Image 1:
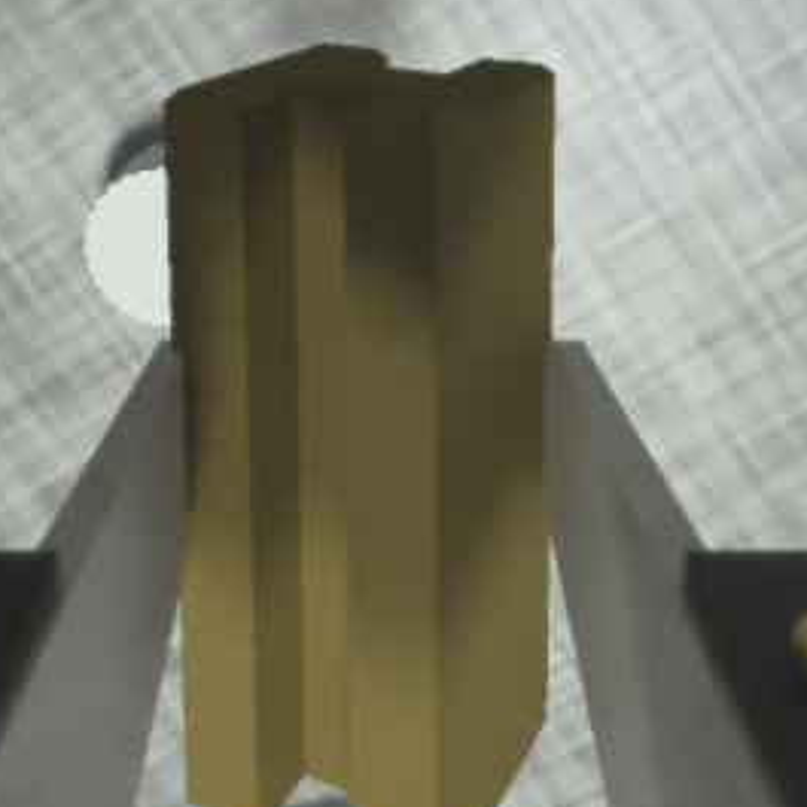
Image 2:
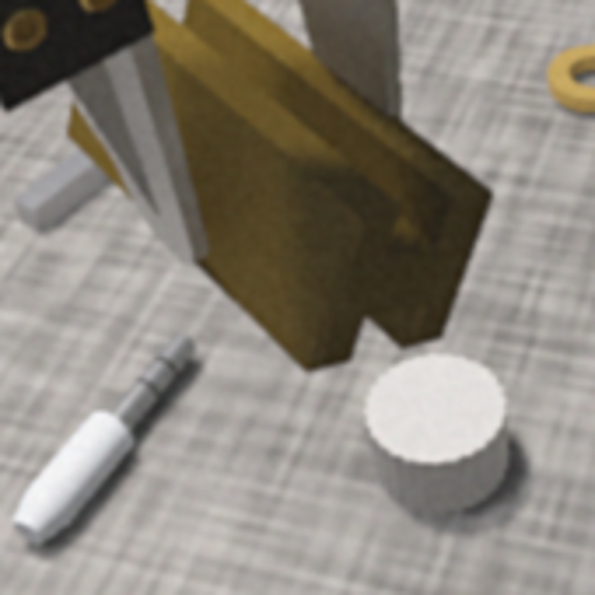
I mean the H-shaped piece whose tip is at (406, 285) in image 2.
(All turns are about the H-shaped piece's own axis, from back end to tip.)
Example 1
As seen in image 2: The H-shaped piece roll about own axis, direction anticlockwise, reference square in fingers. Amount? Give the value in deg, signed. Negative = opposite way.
-29
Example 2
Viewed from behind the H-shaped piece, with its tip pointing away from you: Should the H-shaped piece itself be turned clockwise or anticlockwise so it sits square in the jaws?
Clockwise
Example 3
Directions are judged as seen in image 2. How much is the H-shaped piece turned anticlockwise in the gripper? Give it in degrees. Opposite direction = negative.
-29
